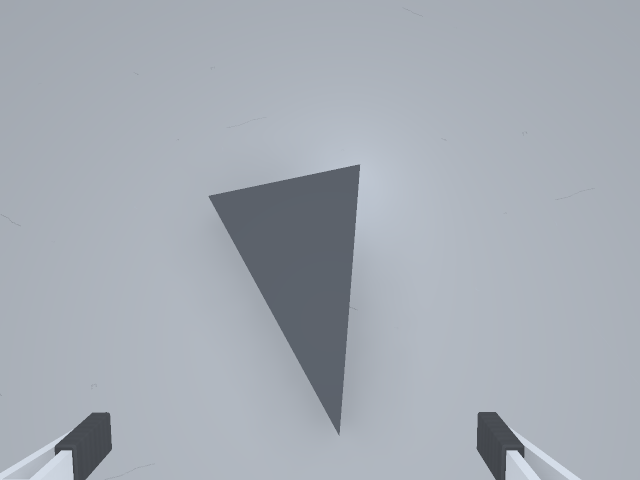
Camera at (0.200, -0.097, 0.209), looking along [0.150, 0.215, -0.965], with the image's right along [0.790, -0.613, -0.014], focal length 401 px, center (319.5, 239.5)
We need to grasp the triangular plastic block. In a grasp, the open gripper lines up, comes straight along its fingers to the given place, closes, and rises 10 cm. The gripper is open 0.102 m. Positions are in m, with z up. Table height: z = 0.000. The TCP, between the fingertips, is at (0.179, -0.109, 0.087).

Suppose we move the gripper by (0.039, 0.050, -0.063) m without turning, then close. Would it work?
No

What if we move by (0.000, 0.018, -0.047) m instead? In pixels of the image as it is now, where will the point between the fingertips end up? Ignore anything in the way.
(275, 369)
